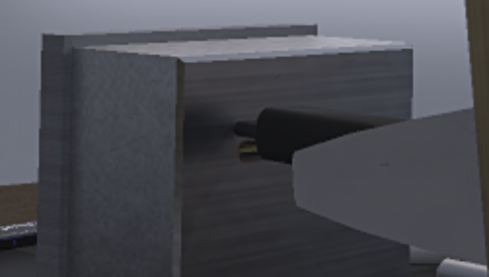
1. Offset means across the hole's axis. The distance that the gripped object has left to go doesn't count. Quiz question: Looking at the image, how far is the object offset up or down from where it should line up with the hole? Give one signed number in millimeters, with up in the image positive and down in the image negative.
+3.4 mm

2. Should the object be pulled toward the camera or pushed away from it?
pushed

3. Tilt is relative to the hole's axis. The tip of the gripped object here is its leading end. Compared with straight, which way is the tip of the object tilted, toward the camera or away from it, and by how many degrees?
Away from the camera, 10°

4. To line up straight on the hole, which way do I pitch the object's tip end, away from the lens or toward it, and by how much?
Toward the lens, 10°
